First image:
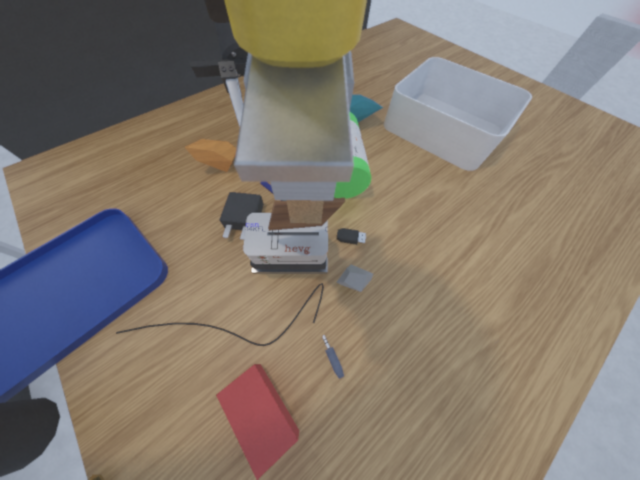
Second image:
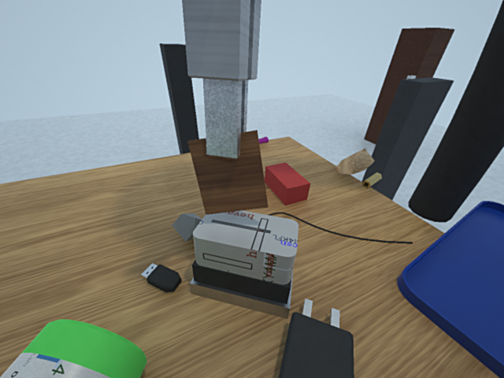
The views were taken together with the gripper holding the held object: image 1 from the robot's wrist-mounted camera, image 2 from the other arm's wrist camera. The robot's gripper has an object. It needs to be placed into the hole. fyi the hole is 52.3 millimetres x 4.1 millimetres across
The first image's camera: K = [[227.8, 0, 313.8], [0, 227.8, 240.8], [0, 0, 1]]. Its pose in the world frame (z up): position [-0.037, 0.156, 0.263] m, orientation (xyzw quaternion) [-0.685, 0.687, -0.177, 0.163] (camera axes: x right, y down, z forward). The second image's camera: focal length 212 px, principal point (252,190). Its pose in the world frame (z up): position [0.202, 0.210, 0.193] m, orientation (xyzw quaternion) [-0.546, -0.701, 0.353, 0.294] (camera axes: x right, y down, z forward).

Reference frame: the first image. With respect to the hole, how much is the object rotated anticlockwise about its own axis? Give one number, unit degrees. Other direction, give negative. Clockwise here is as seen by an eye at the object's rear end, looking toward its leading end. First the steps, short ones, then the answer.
Across its leading end, its midline runs from (268,229) to (321,224)
Matched to the hole, that would run from (268,224) to (321,229)
So it's rolled about 10° anticlockwise
=> 10

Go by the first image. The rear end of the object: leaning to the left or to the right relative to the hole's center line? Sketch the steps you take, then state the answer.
Leading end at (295,226)
10 mm back along its center line: (297,223)
If it were straight, that would be at (295,222)
The difference has a component of 2.4 px to the right
At about 1.11 px/mm, that's 2.4 / 1.11 = 2.2 mm
Its rear end leans asin(2.2 / 10) = 13° that way, so its leading end points to the left
=> right

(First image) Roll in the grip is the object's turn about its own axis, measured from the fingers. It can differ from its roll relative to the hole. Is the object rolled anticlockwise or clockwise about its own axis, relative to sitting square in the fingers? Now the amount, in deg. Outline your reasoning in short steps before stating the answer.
Across its leading end, its midline runs from (268,229) to (321,224)
Square in the fingers, that would run from (268,223) to (321,229)
So it's rolled about 11° anticlockwise
=> anticlockwise, 11 deg

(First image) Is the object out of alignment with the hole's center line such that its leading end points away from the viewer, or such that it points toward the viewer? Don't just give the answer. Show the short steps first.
Leading end at (295,226)
10 mm back along its center line: (297,223)
If it were straight, that would be at (295,222)
The difference has a component of 1.6 px toward the viewer
At about 1.0 px/mm, that's 1.6 / 1.0 = 1.6 mm
Its rear end leans asin(1.6 / 10) = 9° that way, so its leading end points away from the viewer
=> away
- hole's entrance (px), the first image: (293,233)
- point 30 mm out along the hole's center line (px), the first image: (290,220)
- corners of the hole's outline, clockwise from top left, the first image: (267,231), (319,232), (319,235), (267,235)
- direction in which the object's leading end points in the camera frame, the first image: [-0.26, 0.24, 0.94]
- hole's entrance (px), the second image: (240,226)
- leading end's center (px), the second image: (236,210)
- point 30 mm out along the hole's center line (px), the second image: (241,196)
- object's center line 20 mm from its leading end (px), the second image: (232,187)
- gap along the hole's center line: 15.8 mm
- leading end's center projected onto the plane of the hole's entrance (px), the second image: (236,225)
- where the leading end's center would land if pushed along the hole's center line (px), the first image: (296,233)
